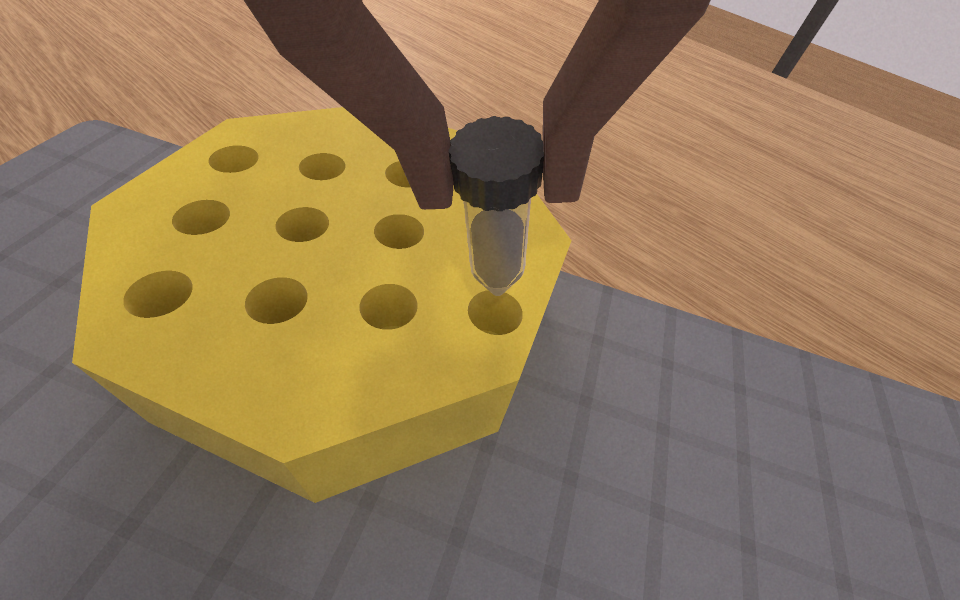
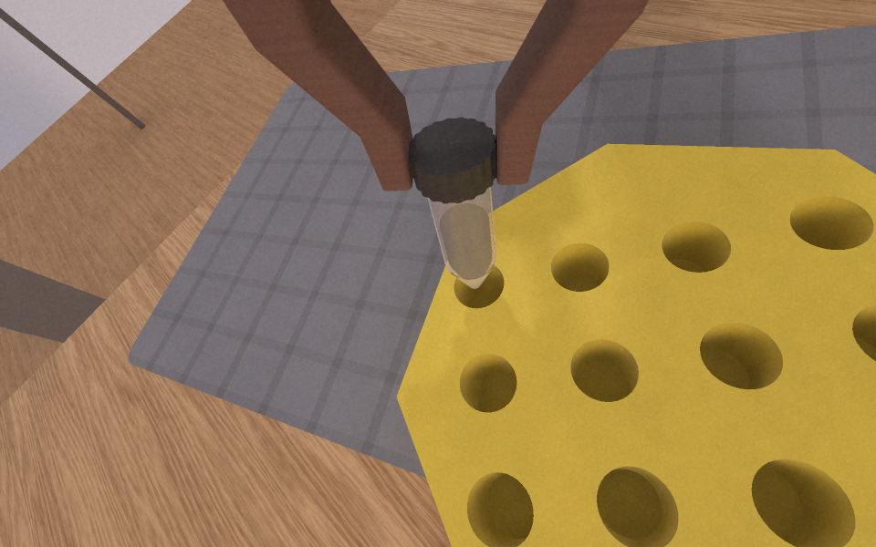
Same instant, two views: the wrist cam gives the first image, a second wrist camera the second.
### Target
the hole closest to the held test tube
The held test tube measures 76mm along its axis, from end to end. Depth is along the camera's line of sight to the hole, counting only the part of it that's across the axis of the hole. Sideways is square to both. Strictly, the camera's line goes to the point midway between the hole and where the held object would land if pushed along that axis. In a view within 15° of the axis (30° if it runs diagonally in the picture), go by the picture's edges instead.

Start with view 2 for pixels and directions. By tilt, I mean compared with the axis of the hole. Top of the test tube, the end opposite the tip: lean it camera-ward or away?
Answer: Camera-ward
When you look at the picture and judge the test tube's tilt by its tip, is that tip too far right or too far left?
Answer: The tip is too far left.
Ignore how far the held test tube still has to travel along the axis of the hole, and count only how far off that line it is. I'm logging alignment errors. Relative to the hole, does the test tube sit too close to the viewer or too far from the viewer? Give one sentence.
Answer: It sits too close to the viewer.
